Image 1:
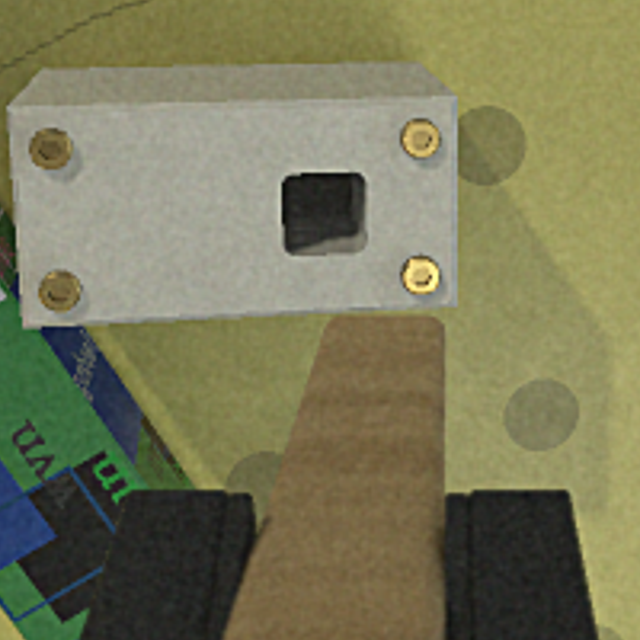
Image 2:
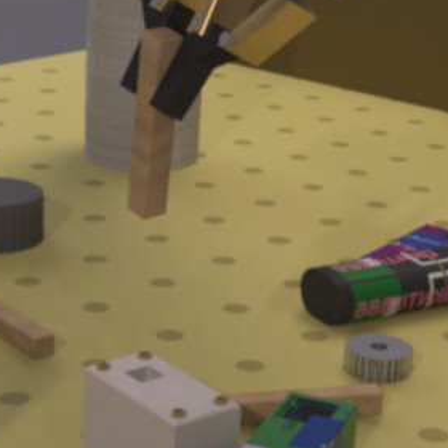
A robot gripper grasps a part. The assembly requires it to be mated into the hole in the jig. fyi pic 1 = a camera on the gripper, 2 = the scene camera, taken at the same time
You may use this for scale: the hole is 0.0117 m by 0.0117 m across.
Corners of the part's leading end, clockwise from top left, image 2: (127, 208), (149, 202), (165, 214), (143, 219)

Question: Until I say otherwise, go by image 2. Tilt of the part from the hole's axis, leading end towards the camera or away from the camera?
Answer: Away
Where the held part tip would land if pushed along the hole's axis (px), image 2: (142, 374)
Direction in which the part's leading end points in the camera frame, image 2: [-0.12, 0.84, 0.52]
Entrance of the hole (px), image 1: (324, 214)
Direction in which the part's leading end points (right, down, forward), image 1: [0.00, -0.17, 0.98]
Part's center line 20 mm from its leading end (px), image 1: (374, 450)
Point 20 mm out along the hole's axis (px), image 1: (337, 251)
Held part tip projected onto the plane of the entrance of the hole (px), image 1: (328, 208)
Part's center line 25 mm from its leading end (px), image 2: (152, 149)
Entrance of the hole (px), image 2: (144, 374)
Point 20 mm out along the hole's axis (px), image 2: (146, 326)
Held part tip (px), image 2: (146, 211)
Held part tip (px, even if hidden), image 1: (385, 372)

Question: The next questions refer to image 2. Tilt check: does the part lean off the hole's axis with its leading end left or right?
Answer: Left
